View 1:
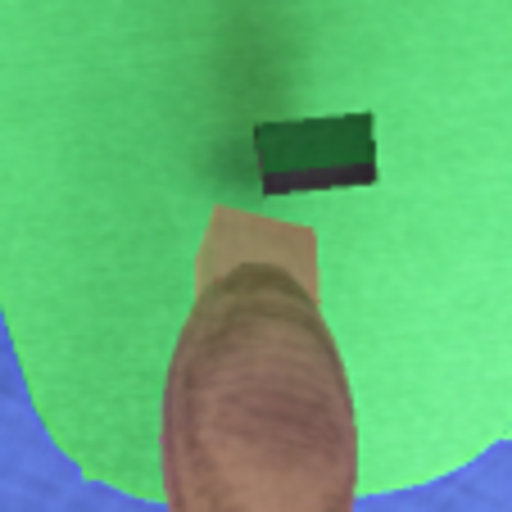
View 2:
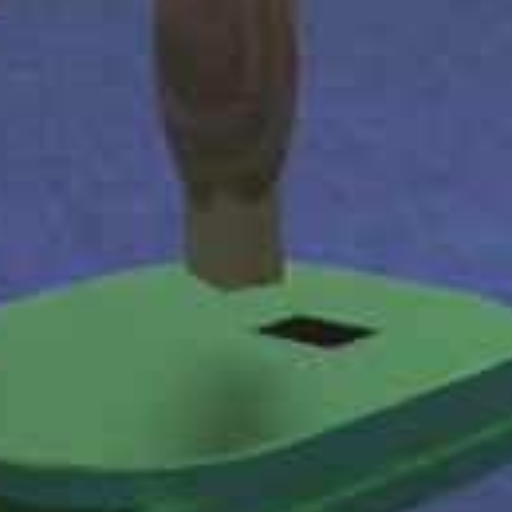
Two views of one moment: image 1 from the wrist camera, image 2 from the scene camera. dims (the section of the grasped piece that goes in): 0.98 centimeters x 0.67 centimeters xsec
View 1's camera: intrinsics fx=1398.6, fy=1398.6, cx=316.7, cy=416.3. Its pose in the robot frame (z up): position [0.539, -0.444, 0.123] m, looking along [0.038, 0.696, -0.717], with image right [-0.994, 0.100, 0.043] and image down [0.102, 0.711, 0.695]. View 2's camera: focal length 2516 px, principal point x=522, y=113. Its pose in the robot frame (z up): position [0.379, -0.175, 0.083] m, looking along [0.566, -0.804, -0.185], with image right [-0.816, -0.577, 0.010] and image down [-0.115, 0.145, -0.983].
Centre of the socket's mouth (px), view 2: x=315, y=331
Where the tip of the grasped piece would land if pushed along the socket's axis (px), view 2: x=234, y=331
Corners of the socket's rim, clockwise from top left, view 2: x=249, y=331, x=299, y=314, x=381, y=331, x=331, y=349
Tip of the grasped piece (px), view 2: x=234, y=277
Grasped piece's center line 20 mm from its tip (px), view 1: x=258, y=391
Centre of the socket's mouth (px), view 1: x=316, y=154
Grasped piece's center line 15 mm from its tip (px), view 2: x=229, y=136
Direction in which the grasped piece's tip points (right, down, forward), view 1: [-0.05, -0.72, 0.70]
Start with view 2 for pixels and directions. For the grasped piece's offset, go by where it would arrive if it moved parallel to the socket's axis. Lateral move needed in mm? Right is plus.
8.3 mm
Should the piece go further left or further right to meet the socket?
right
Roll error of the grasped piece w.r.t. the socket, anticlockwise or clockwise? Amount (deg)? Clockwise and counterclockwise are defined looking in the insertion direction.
25° clockwise
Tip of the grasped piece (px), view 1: x=254, y=242
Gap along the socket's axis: 5.8 mm
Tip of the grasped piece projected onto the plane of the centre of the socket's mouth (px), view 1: x=254, y=206
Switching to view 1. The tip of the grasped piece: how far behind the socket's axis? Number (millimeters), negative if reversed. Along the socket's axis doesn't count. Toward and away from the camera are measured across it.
5.5
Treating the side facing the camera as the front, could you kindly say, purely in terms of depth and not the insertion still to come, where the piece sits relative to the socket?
Behind it
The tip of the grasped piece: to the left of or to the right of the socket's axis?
Left
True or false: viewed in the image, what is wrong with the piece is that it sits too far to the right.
False
